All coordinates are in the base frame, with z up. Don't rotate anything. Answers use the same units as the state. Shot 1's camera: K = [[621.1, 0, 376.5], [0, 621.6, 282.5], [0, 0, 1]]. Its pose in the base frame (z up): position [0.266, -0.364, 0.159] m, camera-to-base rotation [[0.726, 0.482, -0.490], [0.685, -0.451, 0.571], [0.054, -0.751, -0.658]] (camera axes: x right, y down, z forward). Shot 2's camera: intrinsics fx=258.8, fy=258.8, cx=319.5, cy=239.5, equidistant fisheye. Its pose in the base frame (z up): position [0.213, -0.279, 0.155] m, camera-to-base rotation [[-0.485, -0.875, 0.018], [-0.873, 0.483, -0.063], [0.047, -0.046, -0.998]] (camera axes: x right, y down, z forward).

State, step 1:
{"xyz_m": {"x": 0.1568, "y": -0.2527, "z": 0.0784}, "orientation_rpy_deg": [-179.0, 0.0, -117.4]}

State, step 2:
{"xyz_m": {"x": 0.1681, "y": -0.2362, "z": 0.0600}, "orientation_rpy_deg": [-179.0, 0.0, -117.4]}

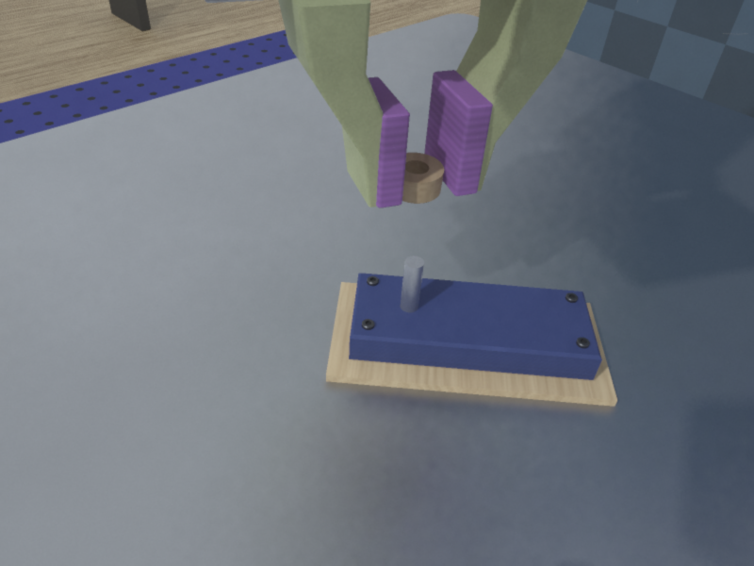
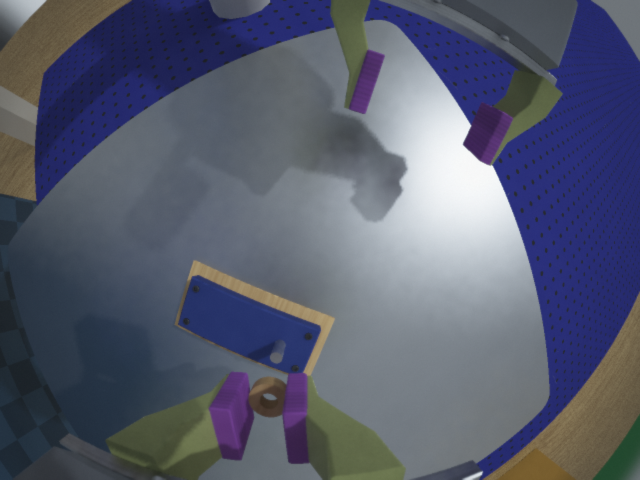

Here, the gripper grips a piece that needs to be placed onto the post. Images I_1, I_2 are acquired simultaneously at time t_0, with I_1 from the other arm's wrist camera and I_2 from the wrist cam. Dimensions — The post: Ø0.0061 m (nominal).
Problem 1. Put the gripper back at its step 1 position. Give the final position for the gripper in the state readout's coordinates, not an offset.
{"x": 0.1568, "y": -0.2527, "z": 0.0784}
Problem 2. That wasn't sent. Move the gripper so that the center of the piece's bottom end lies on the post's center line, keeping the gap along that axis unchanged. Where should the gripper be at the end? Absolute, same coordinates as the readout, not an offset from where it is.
{"x": 0.1741, "y": -0.2395, "z": 0.0600}
